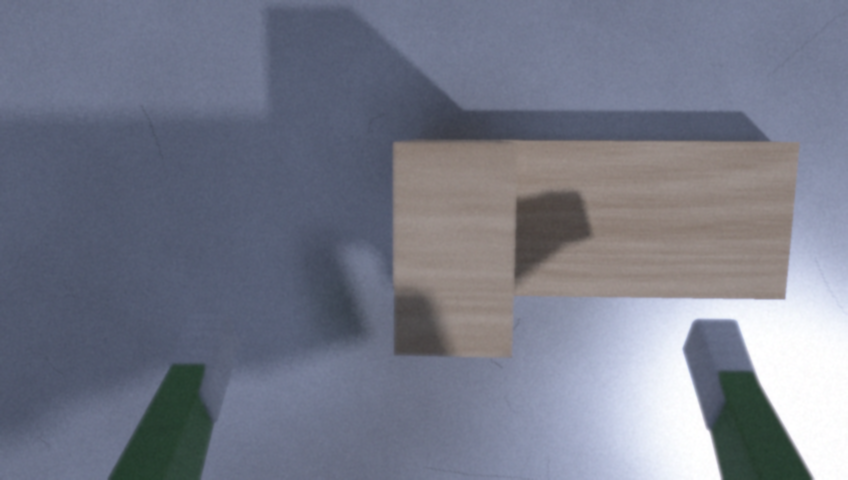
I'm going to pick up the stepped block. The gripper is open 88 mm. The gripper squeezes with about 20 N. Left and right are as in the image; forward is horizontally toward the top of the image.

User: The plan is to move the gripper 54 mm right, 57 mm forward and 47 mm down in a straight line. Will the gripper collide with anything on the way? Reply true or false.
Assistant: true
